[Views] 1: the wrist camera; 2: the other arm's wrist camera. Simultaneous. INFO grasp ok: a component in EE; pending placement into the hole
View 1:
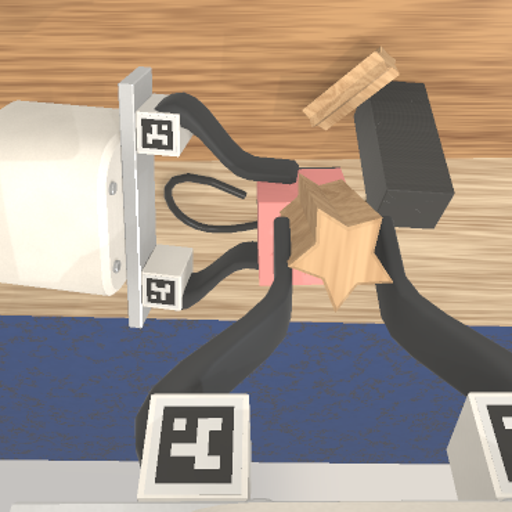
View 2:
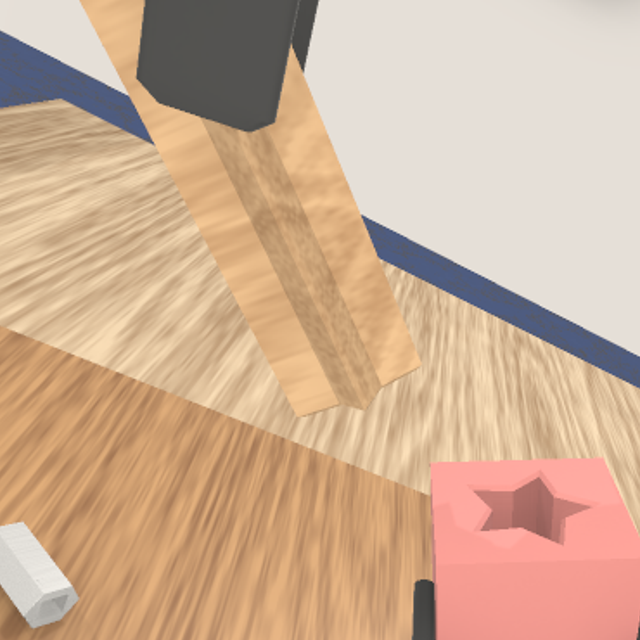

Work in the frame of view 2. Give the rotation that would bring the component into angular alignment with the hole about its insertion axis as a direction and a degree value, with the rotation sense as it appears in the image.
anticlockwise 9 deg
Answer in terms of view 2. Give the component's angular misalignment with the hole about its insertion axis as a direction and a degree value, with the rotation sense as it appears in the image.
clockwise 9 deg
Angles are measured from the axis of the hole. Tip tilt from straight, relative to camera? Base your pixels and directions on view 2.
3° away from the camera.
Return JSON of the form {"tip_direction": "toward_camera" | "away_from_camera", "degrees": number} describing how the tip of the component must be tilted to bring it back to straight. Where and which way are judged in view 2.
{"tip_direction": "toward_camera", "degrees": 3}
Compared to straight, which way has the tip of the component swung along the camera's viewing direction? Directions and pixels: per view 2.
Away from the camera
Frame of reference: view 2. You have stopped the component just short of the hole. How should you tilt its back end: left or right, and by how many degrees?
Right, 19°
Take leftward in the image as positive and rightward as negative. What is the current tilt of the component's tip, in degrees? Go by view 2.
-19°
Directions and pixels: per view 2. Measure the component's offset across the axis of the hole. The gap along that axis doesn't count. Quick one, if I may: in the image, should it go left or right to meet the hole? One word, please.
right
